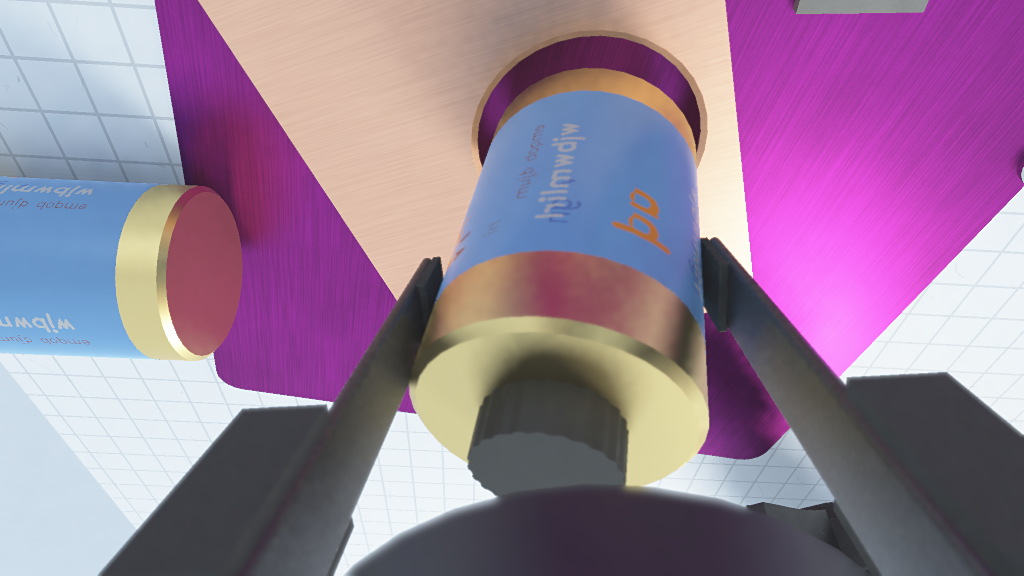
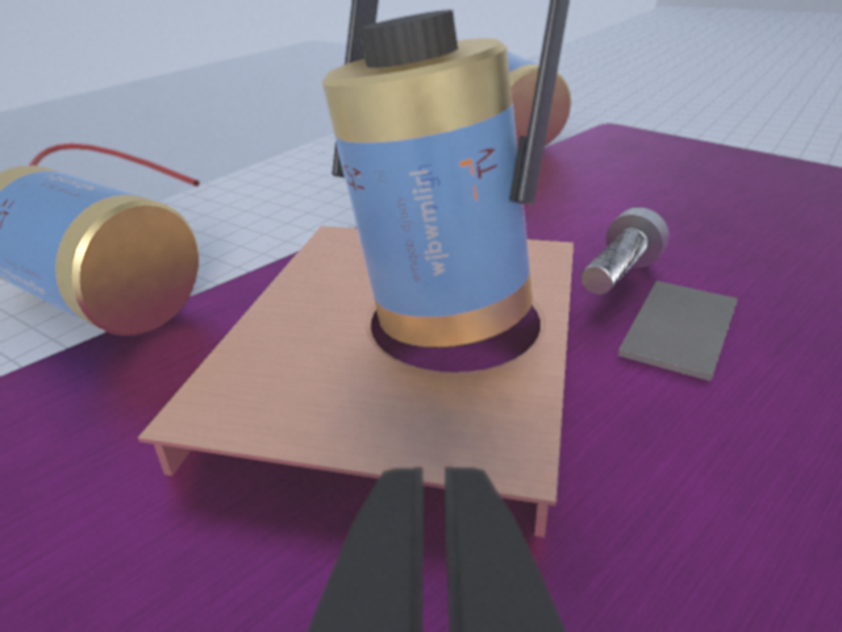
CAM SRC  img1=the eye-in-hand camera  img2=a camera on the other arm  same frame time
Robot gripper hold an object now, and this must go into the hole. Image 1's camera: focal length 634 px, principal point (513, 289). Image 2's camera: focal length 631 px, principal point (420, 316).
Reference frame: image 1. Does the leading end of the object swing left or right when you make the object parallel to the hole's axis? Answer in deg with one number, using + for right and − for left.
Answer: -9

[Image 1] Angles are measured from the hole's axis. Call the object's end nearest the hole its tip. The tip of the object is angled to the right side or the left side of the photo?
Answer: It is angled to the right side.

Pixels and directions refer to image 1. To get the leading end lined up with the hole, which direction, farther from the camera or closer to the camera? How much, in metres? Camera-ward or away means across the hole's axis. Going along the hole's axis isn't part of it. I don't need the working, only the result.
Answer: Closer, 0.001 m

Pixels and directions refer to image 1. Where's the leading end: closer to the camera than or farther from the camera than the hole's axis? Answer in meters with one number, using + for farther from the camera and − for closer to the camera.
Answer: 0.001
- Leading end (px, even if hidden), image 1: (592, 160)
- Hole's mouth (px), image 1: (587, 146)
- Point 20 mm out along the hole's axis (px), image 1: (592, 182)
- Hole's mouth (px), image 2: (455, 318)
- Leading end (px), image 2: (455, 308)
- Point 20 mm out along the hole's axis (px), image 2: (454, 277)
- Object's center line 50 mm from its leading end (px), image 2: (435, 194)
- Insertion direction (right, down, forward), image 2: [0.03, 0.84, 0.54]
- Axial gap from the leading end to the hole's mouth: 0.006 m
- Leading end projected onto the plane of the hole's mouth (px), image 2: (455, 320)
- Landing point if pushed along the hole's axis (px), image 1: (590, 149)
